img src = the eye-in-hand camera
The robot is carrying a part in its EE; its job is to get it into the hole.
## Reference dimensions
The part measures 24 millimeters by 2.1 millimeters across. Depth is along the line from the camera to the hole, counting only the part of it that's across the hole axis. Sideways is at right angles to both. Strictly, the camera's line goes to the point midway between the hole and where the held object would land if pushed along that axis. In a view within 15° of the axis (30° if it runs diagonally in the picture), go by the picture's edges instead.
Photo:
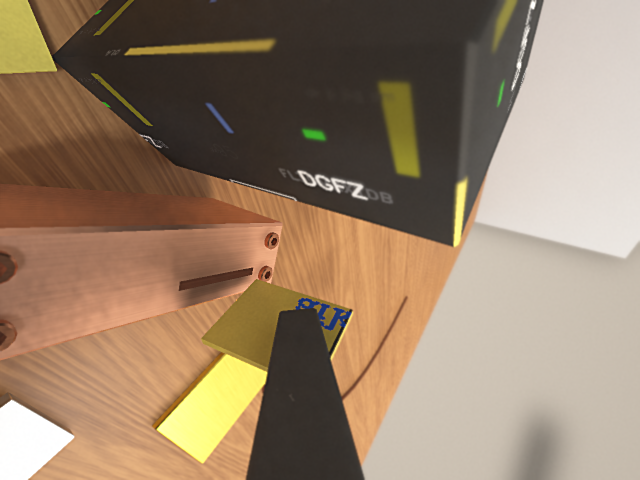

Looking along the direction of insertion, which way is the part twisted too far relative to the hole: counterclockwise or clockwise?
counterclockwise

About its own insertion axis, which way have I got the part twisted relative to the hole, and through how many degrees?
Counterclockwise, through 26 degrees.

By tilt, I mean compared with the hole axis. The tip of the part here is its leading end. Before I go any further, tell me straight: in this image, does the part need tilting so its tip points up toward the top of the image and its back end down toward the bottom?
Yes

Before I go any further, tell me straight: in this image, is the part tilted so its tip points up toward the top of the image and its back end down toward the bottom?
No

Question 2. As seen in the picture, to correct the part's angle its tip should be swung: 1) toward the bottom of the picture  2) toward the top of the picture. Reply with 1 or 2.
2

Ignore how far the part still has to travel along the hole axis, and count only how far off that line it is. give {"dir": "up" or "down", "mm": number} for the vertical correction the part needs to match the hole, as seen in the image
{"dir": "up", "mm": 5.4}

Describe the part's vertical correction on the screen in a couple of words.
Move it up

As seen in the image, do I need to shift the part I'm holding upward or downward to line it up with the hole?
upward

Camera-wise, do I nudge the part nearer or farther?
nearer

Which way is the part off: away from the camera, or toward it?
away

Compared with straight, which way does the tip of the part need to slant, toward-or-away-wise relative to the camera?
Away from the camera

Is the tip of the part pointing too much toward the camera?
Yes

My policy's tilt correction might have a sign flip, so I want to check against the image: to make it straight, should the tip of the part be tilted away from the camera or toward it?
The tip should be tilted away from the camera.
